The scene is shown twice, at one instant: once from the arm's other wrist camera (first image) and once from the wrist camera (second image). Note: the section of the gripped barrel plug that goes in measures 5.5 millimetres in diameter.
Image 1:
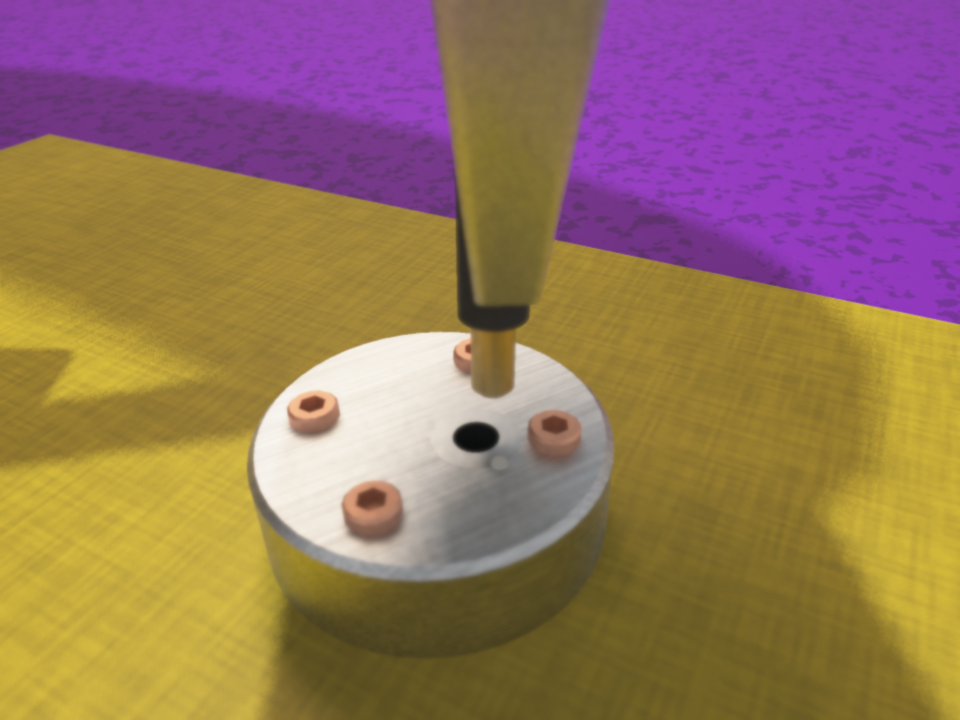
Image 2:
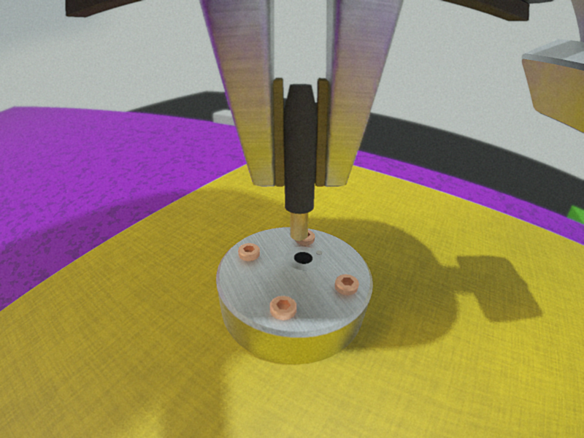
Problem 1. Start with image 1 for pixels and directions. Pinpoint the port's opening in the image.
[476, 437]
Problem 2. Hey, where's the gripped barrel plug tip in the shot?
[492, 389]
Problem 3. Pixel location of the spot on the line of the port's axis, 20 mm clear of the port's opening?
[472, 304]
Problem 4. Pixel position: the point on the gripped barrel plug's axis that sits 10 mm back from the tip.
[493, 321]
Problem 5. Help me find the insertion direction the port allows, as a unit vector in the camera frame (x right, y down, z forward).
[0.02, 0.83, 0.56]
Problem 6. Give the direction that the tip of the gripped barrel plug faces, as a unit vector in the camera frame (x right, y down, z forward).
[0.00, 0.85, 0.52]
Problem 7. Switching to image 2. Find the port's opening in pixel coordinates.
[303, 257]
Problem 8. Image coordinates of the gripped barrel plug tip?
[298, 237]
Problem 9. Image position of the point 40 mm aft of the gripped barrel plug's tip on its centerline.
[300, 107]
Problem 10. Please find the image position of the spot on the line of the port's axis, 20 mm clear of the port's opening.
[308, 203]
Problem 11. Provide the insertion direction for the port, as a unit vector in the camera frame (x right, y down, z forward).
[-0.04, 0.84, 0.54]
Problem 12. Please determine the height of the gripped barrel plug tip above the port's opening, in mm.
6.3 mm
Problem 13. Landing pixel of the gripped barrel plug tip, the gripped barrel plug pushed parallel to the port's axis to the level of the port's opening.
[297, 253]
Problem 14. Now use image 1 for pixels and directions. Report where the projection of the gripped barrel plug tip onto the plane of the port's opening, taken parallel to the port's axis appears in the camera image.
[493, 427]
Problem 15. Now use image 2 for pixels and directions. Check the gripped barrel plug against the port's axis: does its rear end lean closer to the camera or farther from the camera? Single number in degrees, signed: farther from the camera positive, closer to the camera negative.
+1
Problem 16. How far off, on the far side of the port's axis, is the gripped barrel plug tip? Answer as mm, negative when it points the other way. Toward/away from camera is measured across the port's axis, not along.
+2.2
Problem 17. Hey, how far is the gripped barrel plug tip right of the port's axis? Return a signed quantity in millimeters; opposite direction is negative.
-1.9
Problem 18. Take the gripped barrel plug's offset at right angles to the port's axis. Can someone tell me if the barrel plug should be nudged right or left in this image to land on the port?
It should be nudged right.
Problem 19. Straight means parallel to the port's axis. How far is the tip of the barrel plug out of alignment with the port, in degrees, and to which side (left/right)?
3 degrees, right
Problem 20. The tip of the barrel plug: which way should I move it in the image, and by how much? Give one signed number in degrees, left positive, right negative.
3°
